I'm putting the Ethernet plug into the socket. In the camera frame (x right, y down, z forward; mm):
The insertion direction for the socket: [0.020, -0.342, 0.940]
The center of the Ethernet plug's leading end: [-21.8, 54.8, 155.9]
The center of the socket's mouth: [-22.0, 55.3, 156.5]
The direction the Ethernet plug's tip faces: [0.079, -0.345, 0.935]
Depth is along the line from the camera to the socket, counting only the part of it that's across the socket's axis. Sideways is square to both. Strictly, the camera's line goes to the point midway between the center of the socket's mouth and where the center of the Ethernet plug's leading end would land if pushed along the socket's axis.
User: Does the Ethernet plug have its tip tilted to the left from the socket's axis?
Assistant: no
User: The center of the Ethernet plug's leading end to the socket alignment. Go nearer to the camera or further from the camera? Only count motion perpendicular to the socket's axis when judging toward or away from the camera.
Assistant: further
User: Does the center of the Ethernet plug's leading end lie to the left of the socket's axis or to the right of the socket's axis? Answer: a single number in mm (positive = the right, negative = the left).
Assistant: 0.0
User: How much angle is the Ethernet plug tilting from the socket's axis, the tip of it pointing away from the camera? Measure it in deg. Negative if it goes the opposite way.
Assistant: -1
